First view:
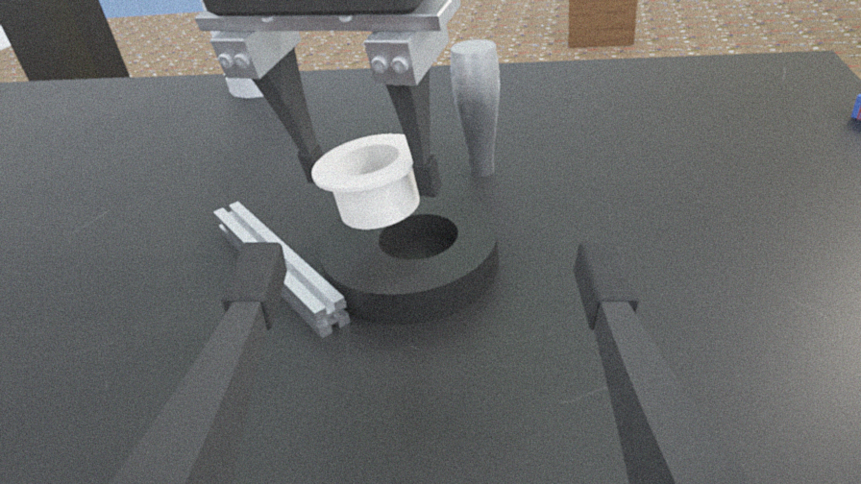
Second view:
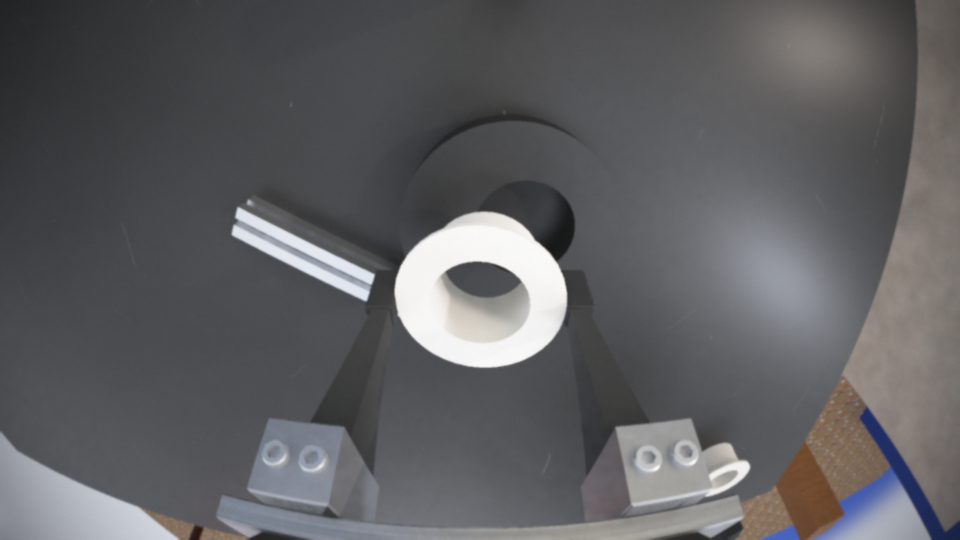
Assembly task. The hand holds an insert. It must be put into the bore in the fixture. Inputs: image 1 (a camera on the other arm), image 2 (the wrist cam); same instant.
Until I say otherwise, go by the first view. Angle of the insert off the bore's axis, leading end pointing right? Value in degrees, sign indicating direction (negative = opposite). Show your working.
Leading end at [380, 206]
20 mm back along its center line: [370, 169]
If it were straight, that would be at [373, 169]
The difference has a component of 3.2 px left
At about 2.17 px/mm, that's 3.2 / 2.17 = 1.5 mm
Its back end leans asin(1.5 / 20) = 4° that way, so its leading end points right
Answer: +4

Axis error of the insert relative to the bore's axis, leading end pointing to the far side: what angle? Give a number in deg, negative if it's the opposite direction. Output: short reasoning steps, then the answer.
If it were straight, the insert would be seen about 60° from end-on
It's seen about 61° from end-on
Its back end leans 61 - 60 = 1° to the far side, so its leading end points to the near side
Answer: -1

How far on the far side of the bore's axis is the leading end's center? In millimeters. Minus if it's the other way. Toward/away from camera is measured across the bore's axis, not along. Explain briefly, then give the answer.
The first view: leading end at [380, 206], bore at [418, 235]
The second view: leading end at [485, 262], bore at [525, 229]
Let g be the gap along the axis, d the offset away from the first view's camera, and s the offset to the right in the first view
s ≈ -15.8 mm
In the first view it looks 16.7 mm out along the axis: 0.83 g + 0.55 d + 0.02 s = 16.7
In the second view it looks 7.8 mm out along the axis: 0.42 g - 0.87 d - 0.24 s = 7.8
Solving: g = 17.8 mm, d = 4.0 mm
Answer: +4.0
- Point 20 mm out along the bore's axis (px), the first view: [412, 201]
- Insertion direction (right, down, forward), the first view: [0.11, 0.82, 0.57]
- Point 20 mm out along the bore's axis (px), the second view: [530, 253]
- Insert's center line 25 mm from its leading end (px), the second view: [479, 304]
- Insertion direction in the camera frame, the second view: [0.00, -0.50, 0.87]
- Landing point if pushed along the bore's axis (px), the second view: [484, 240]
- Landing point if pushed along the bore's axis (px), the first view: [386, 236]
